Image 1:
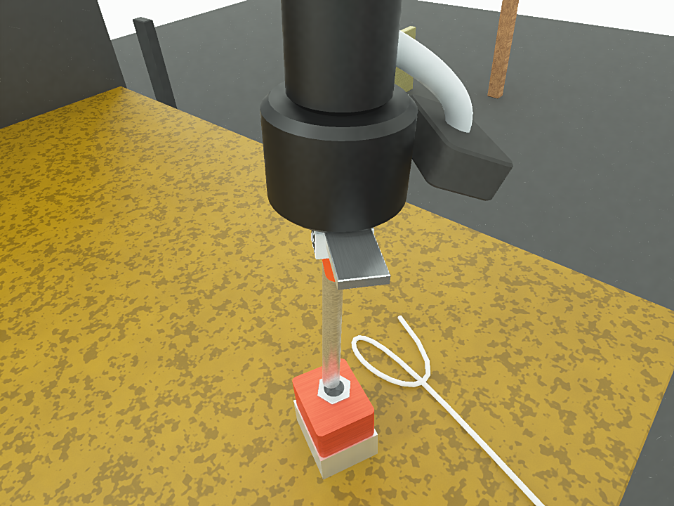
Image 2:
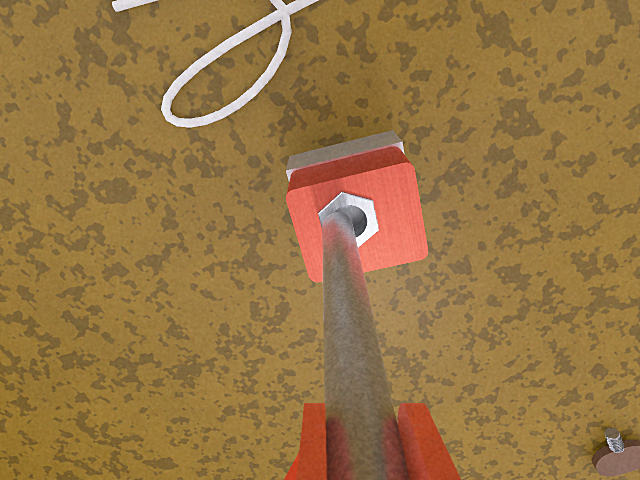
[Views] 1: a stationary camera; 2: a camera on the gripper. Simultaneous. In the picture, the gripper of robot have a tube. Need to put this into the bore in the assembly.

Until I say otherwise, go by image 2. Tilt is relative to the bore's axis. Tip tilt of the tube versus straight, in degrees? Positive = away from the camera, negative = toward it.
+4°
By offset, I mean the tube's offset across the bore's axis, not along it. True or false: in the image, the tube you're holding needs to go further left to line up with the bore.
False
